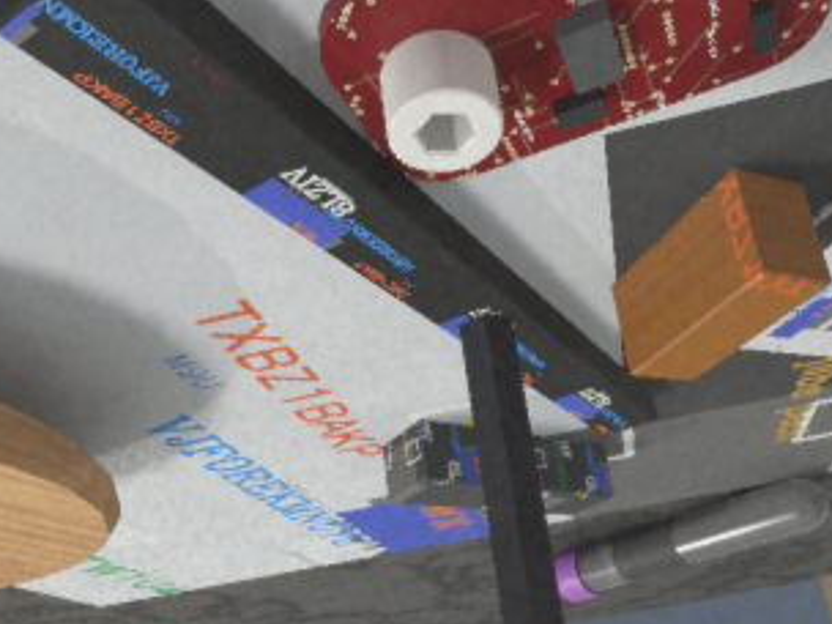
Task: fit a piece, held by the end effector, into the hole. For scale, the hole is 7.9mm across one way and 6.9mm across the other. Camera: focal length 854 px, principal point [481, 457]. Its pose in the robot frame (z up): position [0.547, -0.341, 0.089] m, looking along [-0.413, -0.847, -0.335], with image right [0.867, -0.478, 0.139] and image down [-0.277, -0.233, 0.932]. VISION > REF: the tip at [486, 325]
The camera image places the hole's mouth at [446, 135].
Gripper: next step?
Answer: Turn the piece 15.5 degrees anticlockwise, as seen from its rear end. Move the piece 1.2 mm to the left. Then guide it straight in.
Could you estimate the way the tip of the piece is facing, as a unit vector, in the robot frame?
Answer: [0.00, 0.00, -1.00]
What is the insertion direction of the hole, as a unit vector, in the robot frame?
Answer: [0.00, 0.00, -1.00]
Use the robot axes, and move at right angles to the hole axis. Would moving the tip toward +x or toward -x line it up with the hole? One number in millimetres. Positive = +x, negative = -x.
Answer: -1.1
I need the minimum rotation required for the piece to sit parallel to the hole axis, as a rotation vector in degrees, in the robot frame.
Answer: [0, 0, 0]
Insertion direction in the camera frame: [-0.14, -0.93, 0.33]
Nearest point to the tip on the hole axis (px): [476, 327]
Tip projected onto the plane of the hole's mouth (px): [455, 133]
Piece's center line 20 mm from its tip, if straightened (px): [511, 485]
